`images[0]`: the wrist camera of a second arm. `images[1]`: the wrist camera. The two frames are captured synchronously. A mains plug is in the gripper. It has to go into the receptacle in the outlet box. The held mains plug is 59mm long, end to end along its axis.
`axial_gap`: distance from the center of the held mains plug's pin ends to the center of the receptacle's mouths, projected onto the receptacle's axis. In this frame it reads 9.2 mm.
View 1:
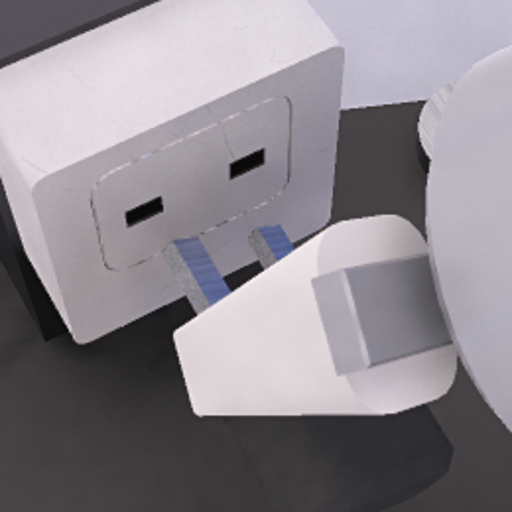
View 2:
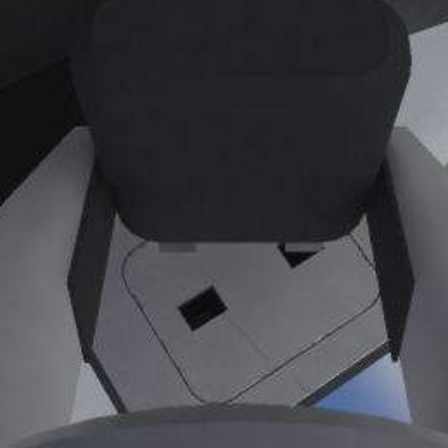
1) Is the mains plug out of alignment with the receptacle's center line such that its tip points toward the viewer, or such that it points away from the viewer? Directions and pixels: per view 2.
Toward
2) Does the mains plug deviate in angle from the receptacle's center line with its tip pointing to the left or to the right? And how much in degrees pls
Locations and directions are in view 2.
5° right
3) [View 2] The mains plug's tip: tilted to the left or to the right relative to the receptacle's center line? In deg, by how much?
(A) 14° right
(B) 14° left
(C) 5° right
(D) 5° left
C
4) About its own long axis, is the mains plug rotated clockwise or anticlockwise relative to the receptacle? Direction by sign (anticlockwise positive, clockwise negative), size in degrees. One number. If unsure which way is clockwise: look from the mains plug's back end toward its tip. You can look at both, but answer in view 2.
-33
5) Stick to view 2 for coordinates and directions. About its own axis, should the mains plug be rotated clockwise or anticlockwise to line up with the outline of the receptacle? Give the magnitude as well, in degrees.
33° anticlockwise
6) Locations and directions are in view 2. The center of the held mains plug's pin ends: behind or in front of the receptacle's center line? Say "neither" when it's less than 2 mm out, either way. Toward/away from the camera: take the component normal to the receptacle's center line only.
Behind
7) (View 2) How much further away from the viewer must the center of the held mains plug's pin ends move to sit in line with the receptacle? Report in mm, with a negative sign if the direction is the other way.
-2.9
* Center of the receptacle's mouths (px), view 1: (196, 187)
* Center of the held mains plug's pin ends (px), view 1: (221, 236)
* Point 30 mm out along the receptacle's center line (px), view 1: (275, 308)
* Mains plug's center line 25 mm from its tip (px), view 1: (287, 345)
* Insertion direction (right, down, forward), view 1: [-0.49, -0.78, 0.39]
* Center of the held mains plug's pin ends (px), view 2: (240, 242)
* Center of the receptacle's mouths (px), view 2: (252, 277)
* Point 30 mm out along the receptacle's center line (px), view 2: (269, 226)
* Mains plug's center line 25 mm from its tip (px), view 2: (240, 176)
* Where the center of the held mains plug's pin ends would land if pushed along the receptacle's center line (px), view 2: (237, 256)
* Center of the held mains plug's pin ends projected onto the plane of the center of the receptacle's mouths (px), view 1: (198, 201)
